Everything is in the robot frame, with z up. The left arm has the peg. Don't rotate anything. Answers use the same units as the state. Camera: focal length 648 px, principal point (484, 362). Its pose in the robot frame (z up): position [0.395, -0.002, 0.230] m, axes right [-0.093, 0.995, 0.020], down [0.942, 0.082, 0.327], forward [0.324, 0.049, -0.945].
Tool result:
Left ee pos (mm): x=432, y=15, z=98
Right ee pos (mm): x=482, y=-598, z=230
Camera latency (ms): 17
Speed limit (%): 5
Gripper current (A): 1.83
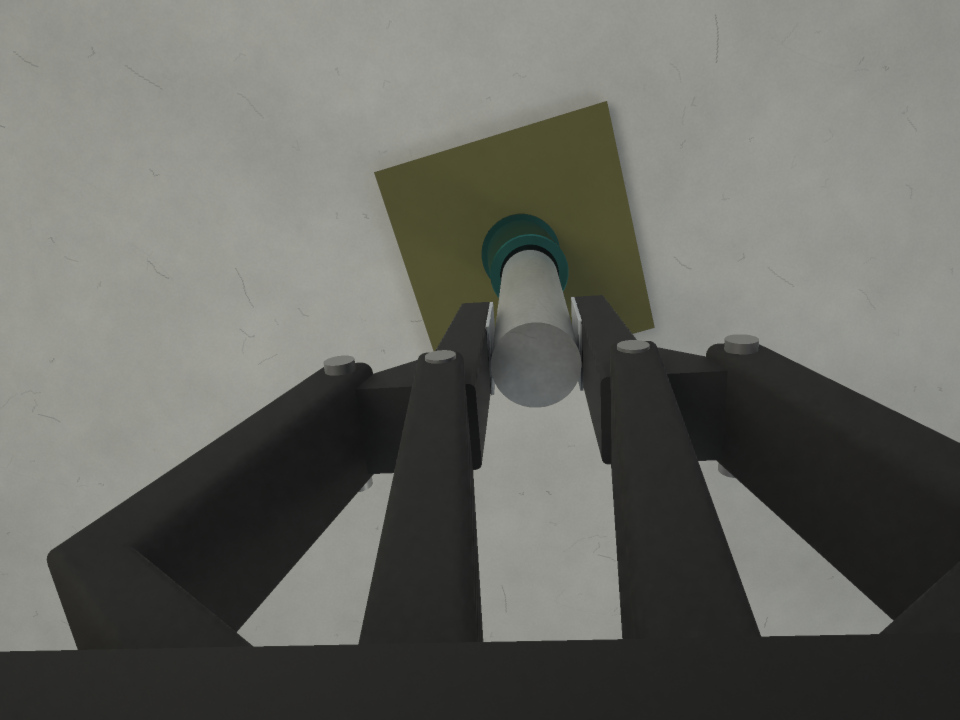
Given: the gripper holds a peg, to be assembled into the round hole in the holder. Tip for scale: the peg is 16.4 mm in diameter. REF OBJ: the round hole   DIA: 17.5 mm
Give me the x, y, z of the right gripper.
x=482, y=-598, z=230
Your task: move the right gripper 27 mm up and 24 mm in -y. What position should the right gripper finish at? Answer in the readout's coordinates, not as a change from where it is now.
x=482, y=-622, z=257
